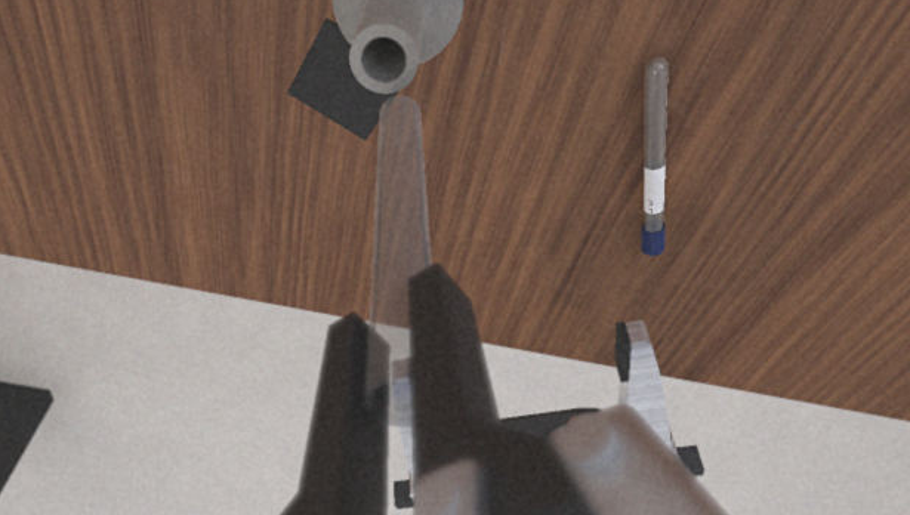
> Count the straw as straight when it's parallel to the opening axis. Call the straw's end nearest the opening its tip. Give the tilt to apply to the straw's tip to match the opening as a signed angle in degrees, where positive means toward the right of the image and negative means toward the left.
+4°

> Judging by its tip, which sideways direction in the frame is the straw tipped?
Left

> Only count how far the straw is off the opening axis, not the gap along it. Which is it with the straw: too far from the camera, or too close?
Too far from the camera, 10 mm.

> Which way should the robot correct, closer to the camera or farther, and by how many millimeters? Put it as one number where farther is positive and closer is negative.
-10 mm

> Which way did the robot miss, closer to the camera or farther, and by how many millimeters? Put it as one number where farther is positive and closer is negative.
+10 mm

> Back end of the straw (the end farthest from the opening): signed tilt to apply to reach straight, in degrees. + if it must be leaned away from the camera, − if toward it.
6°

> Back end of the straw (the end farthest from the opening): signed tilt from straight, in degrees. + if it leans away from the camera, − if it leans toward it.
-6°

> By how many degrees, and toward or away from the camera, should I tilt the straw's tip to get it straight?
6 degrees, toward the camera.

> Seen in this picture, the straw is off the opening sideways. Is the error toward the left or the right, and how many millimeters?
Toward the right, 7 mm

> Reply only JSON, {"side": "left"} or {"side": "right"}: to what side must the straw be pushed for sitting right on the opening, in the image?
{"side": "left"}

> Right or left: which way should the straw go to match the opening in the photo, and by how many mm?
Left, 7 mm
